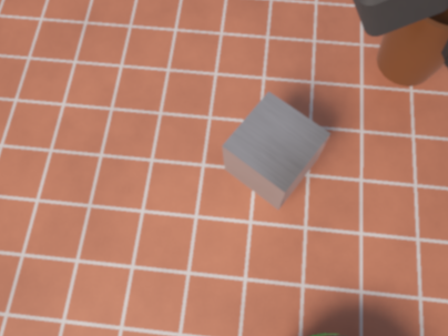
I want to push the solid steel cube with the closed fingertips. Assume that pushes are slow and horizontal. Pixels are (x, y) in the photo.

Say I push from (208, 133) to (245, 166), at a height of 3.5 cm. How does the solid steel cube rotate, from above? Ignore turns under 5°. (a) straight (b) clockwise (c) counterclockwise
c
